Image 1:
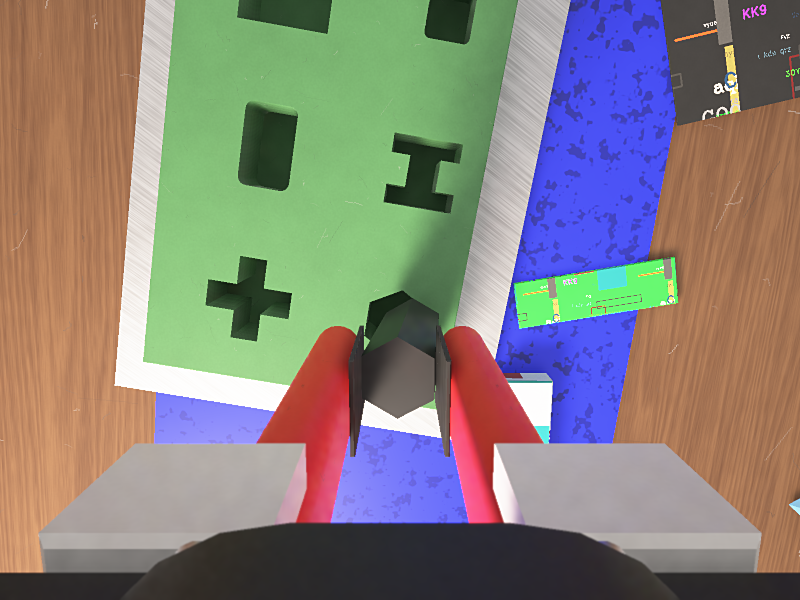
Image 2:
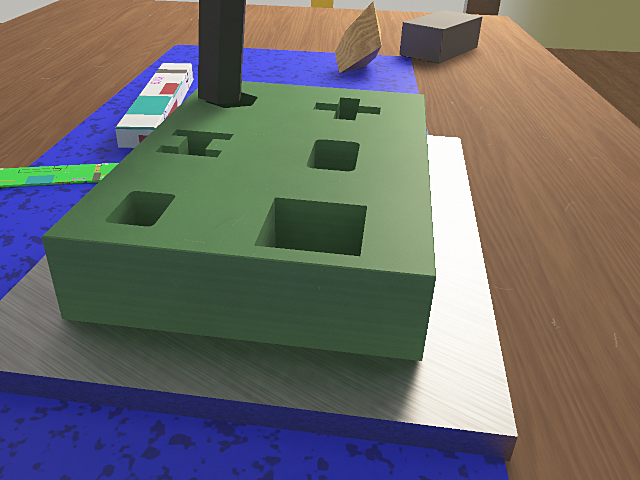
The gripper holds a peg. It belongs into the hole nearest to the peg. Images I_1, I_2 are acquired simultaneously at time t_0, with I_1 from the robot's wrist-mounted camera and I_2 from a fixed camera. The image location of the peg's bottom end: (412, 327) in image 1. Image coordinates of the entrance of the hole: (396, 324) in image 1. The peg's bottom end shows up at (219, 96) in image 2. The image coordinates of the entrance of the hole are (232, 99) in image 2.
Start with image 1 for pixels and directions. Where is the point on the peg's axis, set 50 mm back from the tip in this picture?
(401, 365)
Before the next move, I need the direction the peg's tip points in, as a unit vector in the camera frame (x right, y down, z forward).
[0.09, -0.17, 0.98]
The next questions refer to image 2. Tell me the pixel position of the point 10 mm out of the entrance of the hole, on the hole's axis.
(231, 78)
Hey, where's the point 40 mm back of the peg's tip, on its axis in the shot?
(222, 9)
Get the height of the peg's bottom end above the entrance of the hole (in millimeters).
1.1 mm
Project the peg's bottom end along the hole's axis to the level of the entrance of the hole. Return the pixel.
(220, 98)
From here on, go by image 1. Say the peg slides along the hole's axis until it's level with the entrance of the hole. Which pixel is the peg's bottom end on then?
(412, 327)
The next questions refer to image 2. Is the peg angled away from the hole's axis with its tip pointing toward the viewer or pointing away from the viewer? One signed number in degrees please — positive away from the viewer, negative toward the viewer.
1
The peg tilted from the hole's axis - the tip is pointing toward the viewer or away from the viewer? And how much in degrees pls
away, 1°
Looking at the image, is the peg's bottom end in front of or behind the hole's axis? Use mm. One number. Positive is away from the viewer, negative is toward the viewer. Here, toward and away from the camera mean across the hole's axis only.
1.8
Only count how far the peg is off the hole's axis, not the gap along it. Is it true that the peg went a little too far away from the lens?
Yes
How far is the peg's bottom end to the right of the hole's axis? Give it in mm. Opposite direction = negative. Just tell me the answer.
-5.7
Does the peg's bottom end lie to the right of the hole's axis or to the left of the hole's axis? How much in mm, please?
left, 5.7 mm
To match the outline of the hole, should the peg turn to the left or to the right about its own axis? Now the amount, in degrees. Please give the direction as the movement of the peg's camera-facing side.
left, 10°
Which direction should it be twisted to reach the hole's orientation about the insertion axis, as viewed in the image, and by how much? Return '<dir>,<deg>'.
clockwise,10
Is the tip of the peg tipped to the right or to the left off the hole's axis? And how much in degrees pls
left, 5°
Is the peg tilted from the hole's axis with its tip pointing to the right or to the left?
left
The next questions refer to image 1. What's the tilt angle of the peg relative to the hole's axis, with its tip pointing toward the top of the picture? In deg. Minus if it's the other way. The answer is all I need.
-1
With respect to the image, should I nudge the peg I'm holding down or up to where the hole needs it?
up
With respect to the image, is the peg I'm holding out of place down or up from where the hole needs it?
down
